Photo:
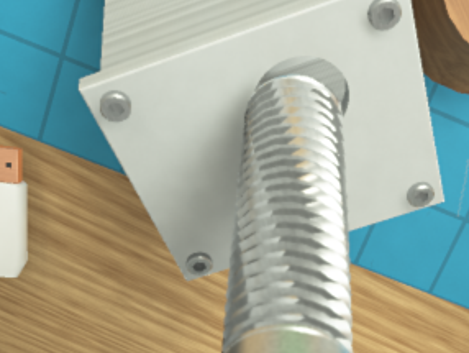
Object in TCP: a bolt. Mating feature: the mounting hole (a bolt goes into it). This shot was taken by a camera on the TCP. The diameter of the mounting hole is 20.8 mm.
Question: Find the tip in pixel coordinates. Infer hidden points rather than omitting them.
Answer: (293, 116)
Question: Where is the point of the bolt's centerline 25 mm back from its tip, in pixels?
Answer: (291, 196)
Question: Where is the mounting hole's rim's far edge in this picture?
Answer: (311, 141)
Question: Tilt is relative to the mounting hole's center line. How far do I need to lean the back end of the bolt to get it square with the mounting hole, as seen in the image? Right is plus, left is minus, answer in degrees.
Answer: 9°
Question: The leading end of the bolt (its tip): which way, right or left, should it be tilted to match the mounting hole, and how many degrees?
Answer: Left, 9°
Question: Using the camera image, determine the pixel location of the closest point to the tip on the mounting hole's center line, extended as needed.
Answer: (307, 126)
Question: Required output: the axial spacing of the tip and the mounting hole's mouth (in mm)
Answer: 9.5
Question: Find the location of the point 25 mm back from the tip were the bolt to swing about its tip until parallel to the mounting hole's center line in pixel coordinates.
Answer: (313, 193)
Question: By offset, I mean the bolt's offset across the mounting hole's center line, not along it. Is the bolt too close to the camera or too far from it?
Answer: Too close
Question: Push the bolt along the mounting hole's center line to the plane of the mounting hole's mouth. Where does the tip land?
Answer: (287, 91)
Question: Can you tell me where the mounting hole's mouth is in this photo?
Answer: (301, 101)
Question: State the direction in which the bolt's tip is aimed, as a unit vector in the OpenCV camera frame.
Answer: [0.03, -0.75, 0.66]
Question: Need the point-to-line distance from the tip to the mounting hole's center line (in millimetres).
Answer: 4.0
